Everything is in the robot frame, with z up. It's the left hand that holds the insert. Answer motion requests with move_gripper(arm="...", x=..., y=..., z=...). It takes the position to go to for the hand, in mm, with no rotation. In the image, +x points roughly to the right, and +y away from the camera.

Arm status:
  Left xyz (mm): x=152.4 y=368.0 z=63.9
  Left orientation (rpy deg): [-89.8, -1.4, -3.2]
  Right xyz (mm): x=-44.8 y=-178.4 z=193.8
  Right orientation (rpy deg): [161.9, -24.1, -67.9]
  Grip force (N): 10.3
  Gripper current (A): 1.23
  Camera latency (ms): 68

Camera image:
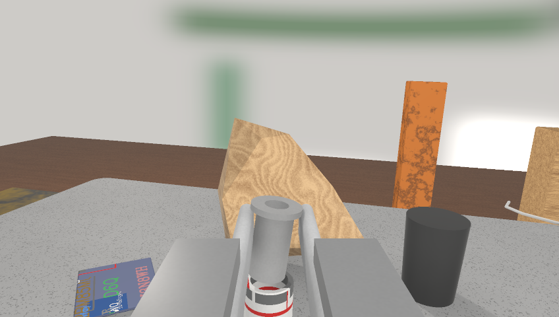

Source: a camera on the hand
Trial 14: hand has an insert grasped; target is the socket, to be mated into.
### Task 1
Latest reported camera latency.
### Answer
68 ms
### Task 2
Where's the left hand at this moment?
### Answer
x=152.4 y=368.0 z=63.9
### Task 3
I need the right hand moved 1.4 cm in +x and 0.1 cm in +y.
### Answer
move_gripper(arm="right", x=-30.8, y=-177.4, z=193.8)
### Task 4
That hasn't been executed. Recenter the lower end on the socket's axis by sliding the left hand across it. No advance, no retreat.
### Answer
move_gripper(arm="left", x=153.3, y=367.7, z=63.9)
